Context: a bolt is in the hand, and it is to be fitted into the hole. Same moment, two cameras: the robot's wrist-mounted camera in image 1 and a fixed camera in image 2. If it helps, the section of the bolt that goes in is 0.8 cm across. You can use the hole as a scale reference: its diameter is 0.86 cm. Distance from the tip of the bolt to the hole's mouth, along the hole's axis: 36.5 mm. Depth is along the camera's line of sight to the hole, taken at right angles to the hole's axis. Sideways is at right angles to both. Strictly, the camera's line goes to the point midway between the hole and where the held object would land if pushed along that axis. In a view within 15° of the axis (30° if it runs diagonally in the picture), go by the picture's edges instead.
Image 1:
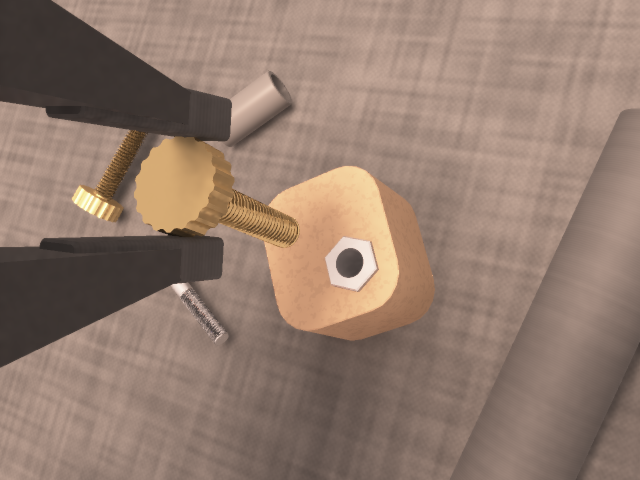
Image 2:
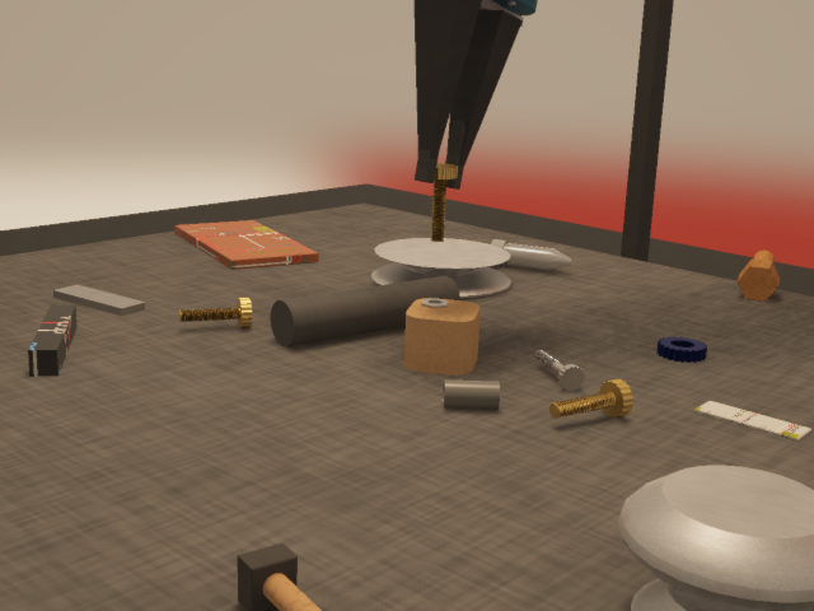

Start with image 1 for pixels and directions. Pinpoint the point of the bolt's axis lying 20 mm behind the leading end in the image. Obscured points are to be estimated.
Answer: [240, 212]

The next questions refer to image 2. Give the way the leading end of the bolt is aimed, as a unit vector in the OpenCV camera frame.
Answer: [-0.04, 0.96, 0.26]

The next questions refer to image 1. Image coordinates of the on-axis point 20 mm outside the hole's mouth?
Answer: [317, 248]

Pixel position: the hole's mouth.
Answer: [349, 262]

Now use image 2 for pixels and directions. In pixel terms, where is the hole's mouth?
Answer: [435, 301]

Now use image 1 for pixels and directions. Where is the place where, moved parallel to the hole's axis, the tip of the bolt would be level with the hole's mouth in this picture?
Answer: [349, 260]

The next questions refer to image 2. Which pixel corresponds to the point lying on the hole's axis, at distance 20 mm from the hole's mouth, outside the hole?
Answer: [436, 268]

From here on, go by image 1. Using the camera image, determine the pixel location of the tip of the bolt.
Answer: [286, 232]

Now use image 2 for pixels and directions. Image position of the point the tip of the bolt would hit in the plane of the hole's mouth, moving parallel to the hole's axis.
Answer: [434, 302]

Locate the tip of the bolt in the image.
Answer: [437, 240]

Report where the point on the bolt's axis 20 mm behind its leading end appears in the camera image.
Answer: [438, 206]

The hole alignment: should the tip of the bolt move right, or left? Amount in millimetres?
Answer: right, 0.3 mm
